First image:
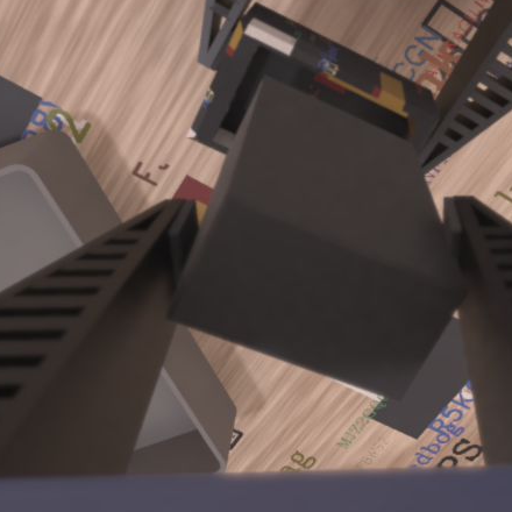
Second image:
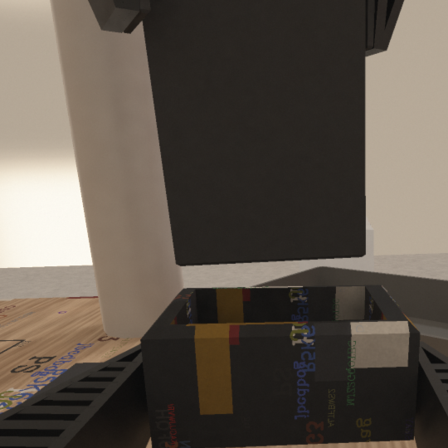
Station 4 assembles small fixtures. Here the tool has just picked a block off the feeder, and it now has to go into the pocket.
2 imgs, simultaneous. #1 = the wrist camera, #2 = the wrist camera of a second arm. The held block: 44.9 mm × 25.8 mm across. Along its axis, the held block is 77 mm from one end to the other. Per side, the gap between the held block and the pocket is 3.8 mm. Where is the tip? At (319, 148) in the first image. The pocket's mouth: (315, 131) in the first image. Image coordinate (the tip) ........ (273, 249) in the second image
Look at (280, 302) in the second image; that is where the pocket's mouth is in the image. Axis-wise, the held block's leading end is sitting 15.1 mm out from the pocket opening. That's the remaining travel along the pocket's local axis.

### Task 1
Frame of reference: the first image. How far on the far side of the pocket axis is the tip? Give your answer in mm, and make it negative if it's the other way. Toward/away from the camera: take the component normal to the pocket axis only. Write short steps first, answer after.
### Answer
The first image: tip at (319, 148), pocket at (315, 131)
The second image: tip at (273, 249), pocket at (280, 302)
Let g be the gap along the axis, d the offset away from the first image's camera, and s the offset to the right in the first image
s ≈ 2.1 mm
In the first image it looks 4.4 mm out along the axis: 0.37 g + 0.93 d - 0.01 s = 4.4
In the second image it looks 14.0 mm out along the axis: 0.96 g + 0.27 d - 0.08 s = 14.0
Solving: g = 15.1 mm, d = -1.3 mm
Answer: -1.3
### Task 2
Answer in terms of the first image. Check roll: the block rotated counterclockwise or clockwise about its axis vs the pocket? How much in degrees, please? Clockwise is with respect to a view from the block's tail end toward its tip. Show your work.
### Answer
Across its tip, its midline runs from (247, 116) to (388, 179)
Matched to the pocket, that would run from (248, 116) to (388, 179)
So it's rolled about 0°
Answer: 0°
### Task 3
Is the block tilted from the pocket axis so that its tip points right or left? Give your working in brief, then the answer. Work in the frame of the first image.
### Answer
Tip at (319, 148)
50 mm back along its center line: (319, 232)
If it were straight, that would be at (305, 240)
The difference has a component of 12.9 px right
At about 4.8 px/mm, that's 12.9 / 4.8 = 2.7 mm
Its tail end leans asin(2.7 / 50) = 3° that way, so its tip points left
Answer: Left
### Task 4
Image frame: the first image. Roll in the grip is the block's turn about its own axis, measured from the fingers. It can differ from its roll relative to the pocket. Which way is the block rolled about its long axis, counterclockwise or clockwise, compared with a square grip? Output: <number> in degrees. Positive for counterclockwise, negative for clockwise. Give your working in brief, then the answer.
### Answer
Across its tip, its midline runs from (247, 116) to (388, 179)
Square in the fingers, that would run from (241, 150) to (396, 146)
So it's rolled about 27° clockwise
Answer: -27
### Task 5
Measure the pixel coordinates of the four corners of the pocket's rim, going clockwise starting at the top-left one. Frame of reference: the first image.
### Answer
(257, 44), (418, 123), (367, 210), (212, 140)
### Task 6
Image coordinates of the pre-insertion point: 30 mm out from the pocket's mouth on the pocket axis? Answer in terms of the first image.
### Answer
(307, 173)
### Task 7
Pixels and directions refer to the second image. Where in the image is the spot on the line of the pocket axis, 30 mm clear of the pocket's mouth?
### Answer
(278, 191)
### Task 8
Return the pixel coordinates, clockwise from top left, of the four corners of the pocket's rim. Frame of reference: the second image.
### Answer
(195, 289), (365, 286), (387, 319), (169, 324)
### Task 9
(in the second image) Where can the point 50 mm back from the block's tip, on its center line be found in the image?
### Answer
(258, 36)
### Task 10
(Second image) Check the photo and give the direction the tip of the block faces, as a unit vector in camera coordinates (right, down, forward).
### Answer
[0.03, 0.94, 0.33]
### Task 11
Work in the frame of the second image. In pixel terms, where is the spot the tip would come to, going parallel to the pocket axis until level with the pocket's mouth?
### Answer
(274, 304)
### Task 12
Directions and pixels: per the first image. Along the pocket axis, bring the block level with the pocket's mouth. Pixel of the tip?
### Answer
(323, 129)
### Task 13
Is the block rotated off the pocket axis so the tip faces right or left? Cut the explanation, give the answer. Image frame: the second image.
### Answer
Right
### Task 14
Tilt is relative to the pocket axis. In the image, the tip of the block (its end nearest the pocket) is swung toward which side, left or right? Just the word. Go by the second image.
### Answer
right
